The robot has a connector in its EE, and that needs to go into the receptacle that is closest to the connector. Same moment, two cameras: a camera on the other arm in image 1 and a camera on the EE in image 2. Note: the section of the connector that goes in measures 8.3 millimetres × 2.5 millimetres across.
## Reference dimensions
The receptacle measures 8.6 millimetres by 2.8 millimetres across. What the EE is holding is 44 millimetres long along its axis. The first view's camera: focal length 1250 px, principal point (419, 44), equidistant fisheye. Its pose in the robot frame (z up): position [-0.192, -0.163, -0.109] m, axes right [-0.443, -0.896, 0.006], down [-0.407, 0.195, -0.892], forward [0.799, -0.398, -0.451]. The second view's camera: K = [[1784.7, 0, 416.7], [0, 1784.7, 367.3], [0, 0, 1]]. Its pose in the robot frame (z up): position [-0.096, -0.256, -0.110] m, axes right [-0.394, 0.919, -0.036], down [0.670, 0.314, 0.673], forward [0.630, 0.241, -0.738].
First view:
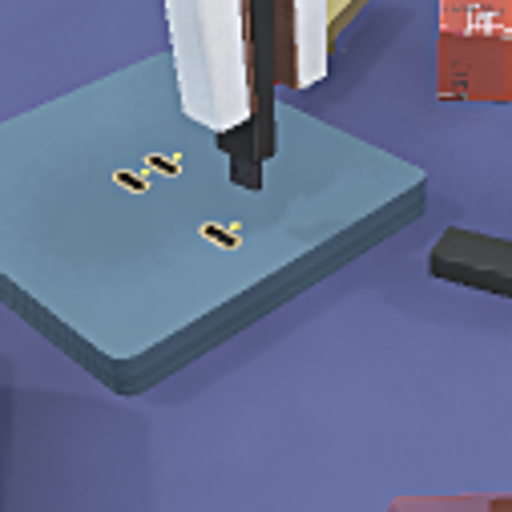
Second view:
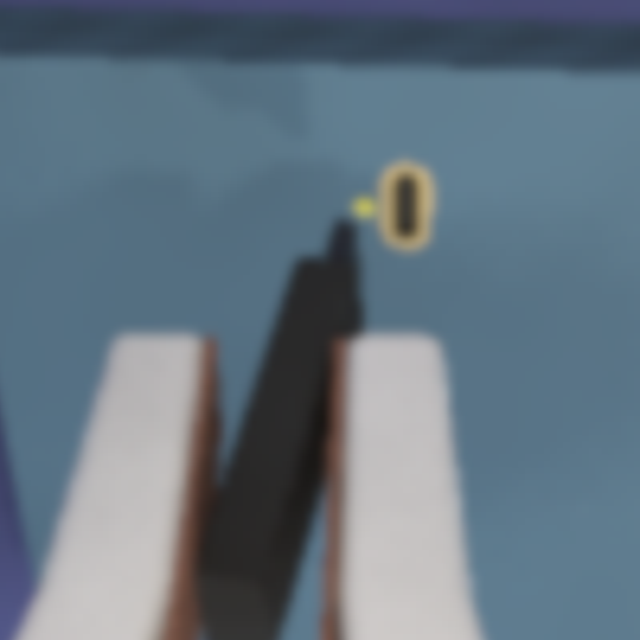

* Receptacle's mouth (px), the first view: (220, 236)
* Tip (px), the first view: (246, 185)
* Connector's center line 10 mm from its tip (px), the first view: (245, 138)
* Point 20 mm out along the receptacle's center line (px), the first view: (212, 152)
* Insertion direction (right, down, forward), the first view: [-0.01, 0.89, 0.45]
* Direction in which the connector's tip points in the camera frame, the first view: [-0.03, 0.96, 0.29]
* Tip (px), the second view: (347, 248)
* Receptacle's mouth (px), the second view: (406, 206)
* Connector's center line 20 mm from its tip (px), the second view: (300, 401)
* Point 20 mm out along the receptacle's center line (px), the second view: (397, 335)
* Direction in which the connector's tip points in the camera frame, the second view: [0.19, -0.73, 0.66]
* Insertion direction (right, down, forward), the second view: [0.04, -0.67, 0.74]
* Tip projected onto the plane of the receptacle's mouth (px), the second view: (355, 179)
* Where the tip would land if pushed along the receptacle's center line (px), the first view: (249, 231)
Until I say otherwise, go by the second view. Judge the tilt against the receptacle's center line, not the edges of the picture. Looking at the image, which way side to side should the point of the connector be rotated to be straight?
Left
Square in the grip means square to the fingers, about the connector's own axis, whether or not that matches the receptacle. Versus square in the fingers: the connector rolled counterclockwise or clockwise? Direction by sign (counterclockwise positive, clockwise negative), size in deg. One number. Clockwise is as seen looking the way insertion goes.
2.4
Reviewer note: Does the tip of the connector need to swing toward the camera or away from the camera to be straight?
The tip needs to swing 6.0° away from the camera.
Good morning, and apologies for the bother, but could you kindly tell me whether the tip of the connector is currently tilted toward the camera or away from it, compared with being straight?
Toward
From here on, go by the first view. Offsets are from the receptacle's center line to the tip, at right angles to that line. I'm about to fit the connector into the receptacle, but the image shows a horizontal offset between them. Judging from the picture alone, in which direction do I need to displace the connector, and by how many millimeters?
Left, 6.1 mm.
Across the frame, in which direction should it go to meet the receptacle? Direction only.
left
